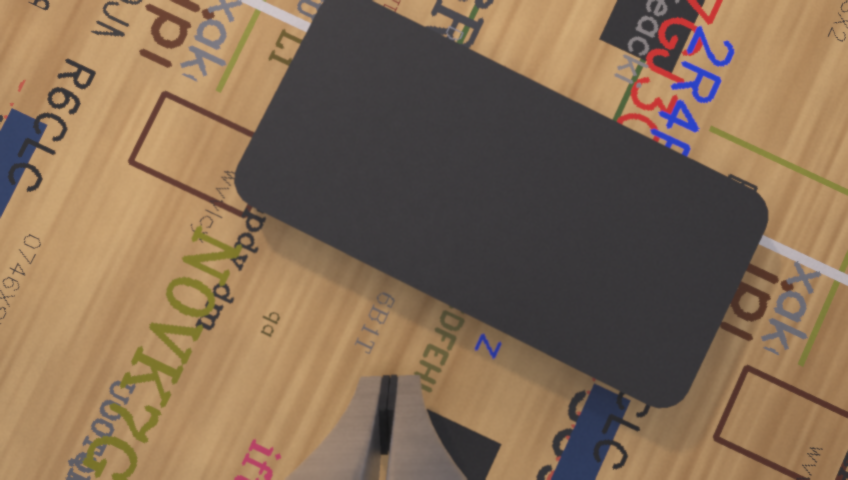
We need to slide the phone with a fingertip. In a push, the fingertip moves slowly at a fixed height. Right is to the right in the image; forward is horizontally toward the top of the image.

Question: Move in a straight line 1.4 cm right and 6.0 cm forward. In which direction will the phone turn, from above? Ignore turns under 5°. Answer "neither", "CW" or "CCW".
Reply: CW

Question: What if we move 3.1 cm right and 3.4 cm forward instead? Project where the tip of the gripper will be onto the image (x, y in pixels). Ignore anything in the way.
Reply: (491, 282)
